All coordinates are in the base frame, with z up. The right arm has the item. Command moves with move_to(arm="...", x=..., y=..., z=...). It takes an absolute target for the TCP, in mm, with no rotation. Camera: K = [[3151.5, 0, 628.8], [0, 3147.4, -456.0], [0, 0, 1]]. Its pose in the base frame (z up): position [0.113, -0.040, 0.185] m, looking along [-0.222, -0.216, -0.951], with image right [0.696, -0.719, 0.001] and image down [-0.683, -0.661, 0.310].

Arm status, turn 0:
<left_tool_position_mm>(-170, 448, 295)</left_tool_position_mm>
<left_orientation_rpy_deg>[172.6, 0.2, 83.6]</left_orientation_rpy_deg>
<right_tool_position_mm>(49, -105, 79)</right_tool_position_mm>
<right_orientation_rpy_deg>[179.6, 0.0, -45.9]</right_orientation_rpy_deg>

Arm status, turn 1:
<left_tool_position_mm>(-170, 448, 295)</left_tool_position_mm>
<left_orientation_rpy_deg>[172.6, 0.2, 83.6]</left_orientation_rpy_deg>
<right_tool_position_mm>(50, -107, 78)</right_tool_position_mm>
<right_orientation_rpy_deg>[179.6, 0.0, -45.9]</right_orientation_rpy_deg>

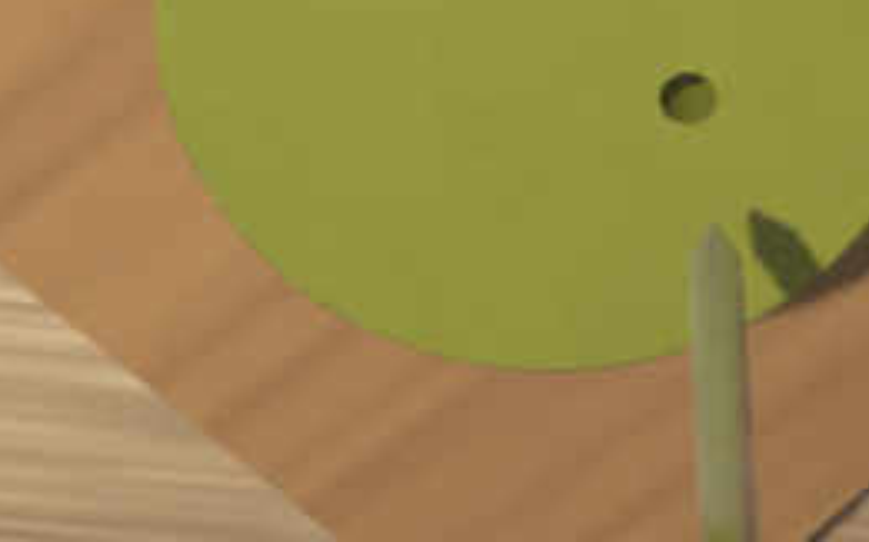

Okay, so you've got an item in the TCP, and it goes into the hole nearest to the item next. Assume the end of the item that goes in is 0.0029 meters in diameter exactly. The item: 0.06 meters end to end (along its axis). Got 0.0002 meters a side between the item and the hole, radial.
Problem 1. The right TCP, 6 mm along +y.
move_to(arm="right", x=50, y=-101, z=78)
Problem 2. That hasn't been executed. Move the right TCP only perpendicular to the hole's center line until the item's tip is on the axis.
move_to(arm="right", x=52, y=-103, z=78)
